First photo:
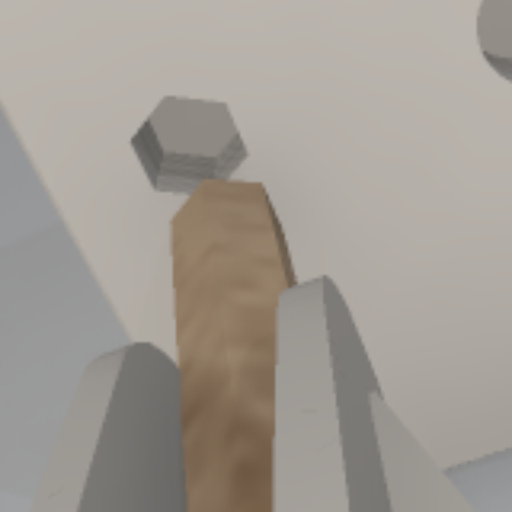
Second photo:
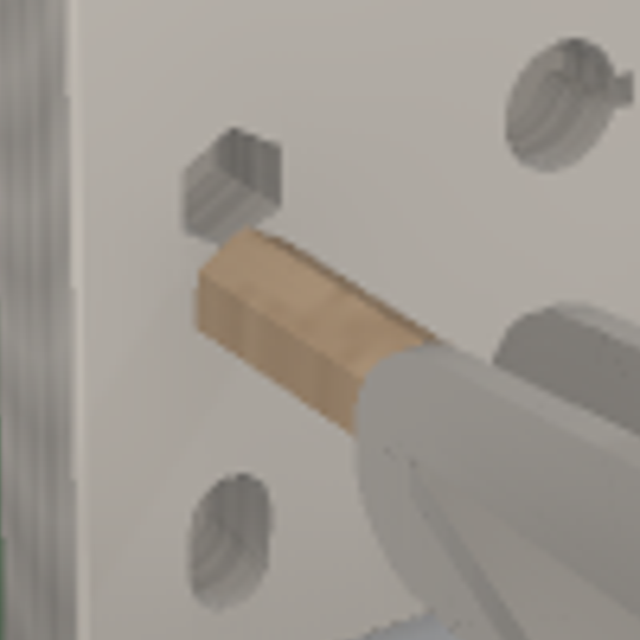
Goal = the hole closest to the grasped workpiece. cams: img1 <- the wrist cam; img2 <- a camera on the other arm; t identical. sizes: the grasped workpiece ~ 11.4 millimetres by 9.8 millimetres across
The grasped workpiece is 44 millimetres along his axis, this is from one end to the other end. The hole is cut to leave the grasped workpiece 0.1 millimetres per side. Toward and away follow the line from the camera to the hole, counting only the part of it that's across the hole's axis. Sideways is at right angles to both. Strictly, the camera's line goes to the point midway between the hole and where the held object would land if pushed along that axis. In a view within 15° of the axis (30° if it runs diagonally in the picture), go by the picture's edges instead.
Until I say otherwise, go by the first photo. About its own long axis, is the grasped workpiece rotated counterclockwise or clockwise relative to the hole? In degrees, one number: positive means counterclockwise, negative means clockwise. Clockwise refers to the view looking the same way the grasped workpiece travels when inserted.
0
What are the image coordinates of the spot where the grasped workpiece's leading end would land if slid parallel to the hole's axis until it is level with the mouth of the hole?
[227, 220]
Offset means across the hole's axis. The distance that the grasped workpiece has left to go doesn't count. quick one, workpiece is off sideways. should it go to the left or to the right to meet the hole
to the left
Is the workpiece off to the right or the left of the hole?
It's off to the right.
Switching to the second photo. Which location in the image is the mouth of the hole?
[231, 189]
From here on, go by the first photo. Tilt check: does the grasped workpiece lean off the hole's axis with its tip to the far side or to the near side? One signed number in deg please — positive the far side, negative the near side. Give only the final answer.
-1
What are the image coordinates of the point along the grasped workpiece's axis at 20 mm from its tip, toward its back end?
[245, 338]
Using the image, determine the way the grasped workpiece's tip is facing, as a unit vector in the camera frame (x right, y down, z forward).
[-0.16, -0.62, 0.77]
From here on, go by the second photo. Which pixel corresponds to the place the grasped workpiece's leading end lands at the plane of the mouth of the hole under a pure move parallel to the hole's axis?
[235, 279]
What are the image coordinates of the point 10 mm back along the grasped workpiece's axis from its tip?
[313, 331]
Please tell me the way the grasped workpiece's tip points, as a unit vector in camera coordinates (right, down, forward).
[-0.65, -0.37, 0.67]
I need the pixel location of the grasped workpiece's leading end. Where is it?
[242, 284]
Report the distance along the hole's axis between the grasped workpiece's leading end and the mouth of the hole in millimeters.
1.1 mm
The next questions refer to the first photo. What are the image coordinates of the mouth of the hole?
[189, 147]
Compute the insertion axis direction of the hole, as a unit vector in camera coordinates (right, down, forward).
[-0.06, -0.60, 0.80]
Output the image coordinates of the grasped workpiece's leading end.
[227, 224]
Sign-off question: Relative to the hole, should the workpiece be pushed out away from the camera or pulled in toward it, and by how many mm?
In toward the camera, 7.5 mm
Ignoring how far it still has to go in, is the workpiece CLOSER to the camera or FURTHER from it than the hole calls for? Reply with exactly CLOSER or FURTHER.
FURTHER
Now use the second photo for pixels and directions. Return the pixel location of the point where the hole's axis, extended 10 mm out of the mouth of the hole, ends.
[296, 229]
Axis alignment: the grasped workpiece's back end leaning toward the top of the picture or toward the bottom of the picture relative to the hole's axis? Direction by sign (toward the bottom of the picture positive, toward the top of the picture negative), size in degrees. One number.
0
